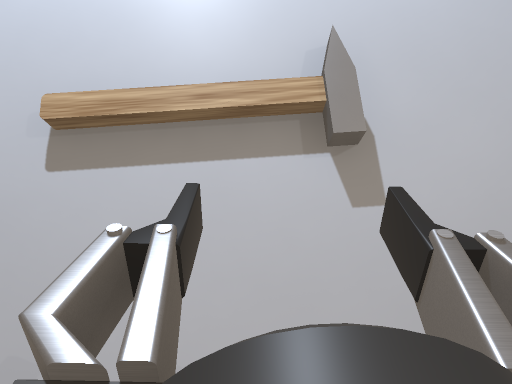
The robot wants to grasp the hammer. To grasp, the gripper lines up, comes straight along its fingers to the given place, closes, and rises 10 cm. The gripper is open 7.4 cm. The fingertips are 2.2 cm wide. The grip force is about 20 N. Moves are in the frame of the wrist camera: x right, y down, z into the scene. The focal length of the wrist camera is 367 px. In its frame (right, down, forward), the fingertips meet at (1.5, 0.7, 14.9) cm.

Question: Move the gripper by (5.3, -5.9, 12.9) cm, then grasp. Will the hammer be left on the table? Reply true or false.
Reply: false

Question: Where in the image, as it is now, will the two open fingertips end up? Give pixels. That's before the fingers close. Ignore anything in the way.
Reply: (295, 122) and (393, 124)

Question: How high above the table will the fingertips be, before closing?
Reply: 1.3 cm

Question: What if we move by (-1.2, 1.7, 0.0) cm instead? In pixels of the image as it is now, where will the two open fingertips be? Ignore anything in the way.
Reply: (171, 249) and (353, 253)

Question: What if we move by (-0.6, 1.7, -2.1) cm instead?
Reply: (175, 257) and (387, 261)

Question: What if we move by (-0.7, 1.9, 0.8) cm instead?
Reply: (187, 250) and (359, 253)

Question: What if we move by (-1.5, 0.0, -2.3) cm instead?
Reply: (147, 209) and (364, 213)

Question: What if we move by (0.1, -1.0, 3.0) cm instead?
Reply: (212, 183) and (364, 186)

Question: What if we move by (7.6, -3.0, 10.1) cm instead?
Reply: (334, 157) and (443, 159)

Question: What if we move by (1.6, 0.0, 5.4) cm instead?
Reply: (244, 203) and (378, 205)

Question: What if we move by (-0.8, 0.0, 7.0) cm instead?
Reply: (205, 202) and (329, 204)
